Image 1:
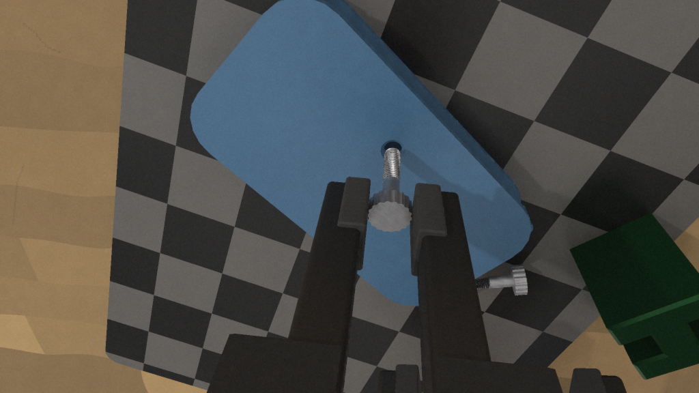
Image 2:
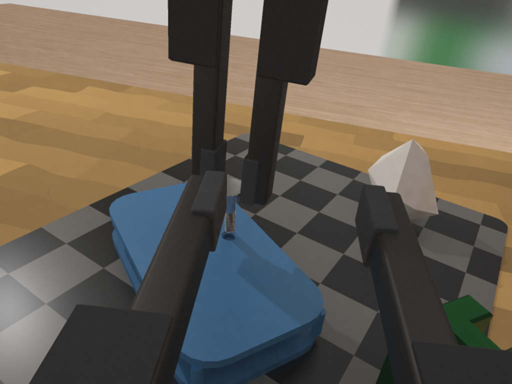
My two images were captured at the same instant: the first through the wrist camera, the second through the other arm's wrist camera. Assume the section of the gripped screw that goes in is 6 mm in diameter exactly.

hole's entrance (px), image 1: (392, 151)
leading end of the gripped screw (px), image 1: (392, 153)
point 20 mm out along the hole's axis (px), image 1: (391, 177)
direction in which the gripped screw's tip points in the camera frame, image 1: [0.10, -0.70, 0.71]
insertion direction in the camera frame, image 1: [0.11, -0.54, 0.83]
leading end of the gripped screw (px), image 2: (230, 229)
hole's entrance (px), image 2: (229, 235)
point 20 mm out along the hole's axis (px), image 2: (231, 206)
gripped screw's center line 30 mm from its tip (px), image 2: (230, 190)
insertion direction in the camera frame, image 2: [-0.09, 0.86, 0.51]
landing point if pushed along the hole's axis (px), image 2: (229, 234)
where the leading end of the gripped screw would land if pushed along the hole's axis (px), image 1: (392, 149)

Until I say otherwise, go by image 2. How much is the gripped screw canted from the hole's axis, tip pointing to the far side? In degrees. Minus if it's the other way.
11

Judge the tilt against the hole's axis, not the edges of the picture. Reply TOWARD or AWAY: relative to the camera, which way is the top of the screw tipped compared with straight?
TOWARD

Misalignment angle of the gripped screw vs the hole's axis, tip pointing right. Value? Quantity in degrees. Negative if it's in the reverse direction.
3

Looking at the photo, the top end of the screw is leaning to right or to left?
left

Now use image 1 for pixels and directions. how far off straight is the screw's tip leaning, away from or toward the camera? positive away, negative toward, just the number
-12°

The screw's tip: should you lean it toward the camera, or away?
away
